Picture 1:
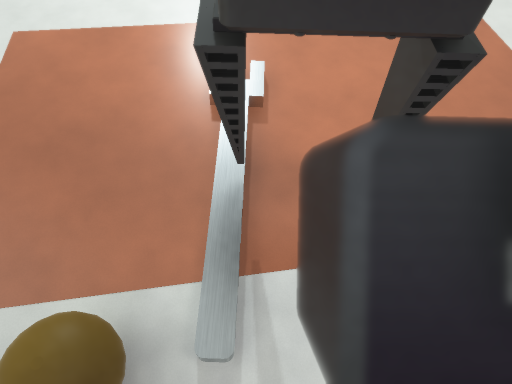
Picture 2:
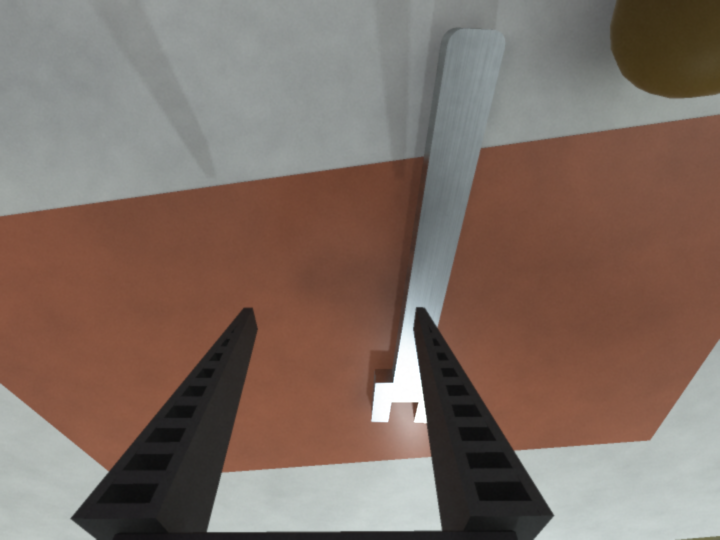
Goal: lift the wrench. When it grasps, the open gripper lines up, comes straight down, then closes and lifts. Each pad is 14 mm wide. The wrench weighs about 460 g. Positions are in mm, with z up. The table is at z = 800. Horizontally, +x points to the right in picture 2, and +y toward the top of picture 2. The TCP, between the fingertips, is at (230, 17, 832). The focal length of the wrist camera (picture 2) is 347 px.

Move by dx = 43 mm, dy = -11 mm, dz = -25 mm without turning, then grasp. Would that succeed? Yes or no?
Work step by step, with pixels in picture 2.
Open fingertips: (350, 299) and (486, 299)
Their height above the table: 7 mm
Way in: clear.
The fingers overlap it by 4 mm from their tips.
Width at the pads: 19 mm
Once gripped, the pads press on it head-on.
Weight: about 460 g
Center of mass: (420, 307), 7 mm horizontally from the middle of where it's gripped
The pads can hold that.
Answer: Yes
